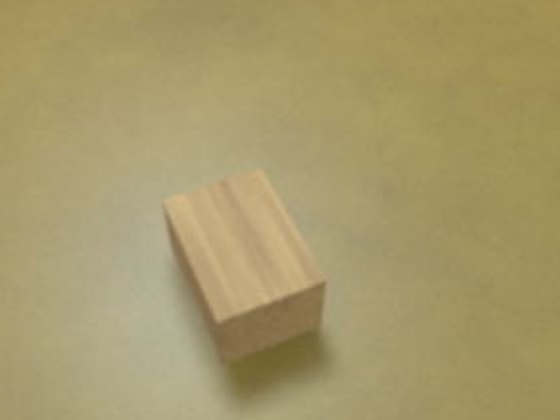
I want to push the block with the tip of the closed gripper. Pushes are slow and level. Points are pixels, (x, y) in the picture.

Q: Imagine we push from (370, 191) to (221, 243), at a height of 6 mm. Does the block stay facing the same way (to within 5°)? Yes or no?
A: No
